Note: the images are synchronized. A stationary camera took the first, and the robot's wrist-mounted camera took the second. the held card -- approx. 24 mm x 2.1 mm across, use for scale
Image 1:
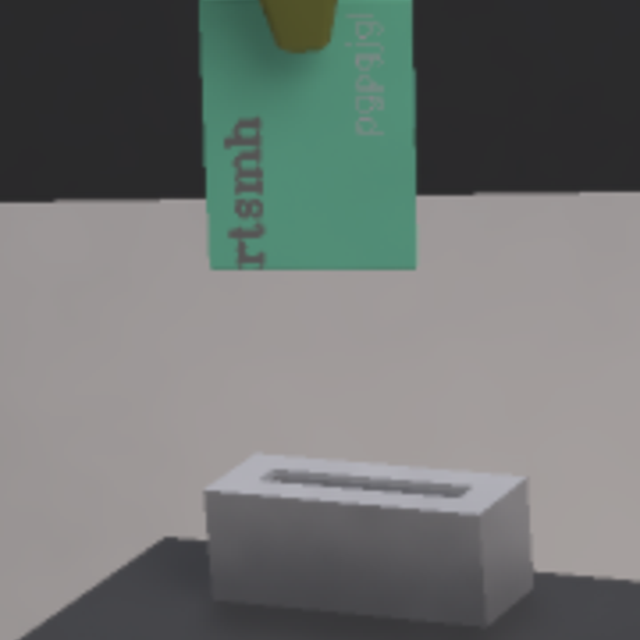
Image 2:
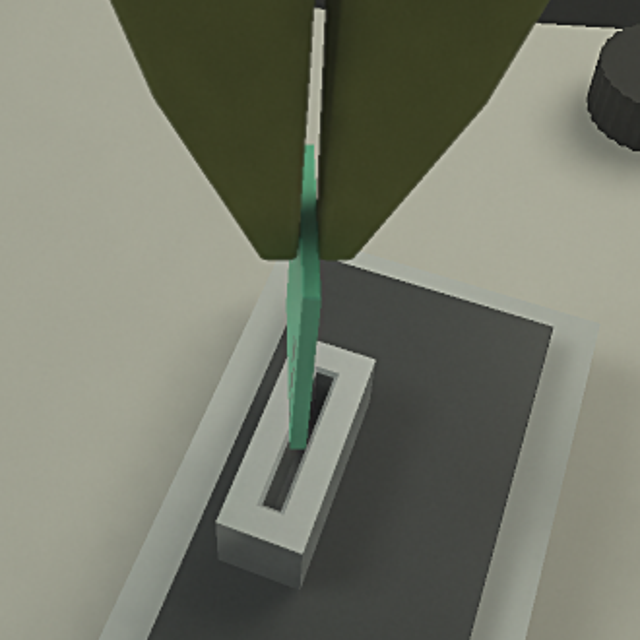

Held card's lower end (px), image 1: (313, 267)
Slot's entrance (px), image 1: (365, 483)
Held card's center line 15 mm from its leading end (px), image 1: (309, 142)
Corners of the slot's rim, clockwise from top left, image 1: (264, 479), (275, 471), (466, 487), (456, 496)
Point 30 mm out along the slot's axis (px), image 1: (346, 237)
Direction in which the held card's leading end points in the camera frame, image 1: [0.01, 0.93, 0.36]
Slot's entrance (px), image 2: (299, 436)
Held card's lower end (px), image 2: (295, 372)
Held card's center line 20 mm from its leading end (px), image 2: (303, 280)
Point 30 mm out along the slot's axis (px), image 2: (306, 330)
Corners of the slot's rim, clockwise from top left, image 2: (316, 369), (334, 375), (281, 509), (262, 503)
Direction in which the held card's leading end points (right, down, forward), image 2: [-0.02, 0.67, 0.74]
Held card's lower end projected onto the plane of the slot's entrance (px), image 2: (291, 461)
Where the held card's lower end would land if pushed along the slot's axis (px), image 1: (330, 480)

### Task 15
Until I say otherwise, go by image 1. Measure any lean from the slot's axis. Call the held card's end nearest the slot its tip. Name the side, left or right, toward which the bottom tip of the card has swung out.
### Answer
left

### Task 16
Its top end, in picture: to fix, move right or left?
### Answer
left

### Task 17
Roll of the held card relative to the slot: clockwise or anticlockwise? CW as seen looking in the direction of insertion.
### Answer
Anticlockwise

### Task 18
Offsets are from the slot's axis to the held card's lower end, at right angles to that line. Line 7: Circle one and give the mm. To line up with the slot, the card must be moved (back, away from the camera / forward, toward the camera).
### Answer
Forward, toward the camera, 2 mm

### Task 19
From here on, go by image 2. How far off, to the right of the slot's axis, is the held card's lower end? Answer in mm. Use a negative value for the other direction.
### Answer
-1

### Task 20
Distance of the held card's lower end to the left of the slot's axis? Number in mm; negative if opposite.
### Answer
1

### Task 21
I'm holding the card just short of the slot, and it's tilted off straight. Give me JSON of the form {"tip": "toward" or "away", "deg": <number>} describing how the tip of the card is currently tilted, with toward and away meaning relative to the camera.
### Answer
{"tip": "toward", "deg": 3}
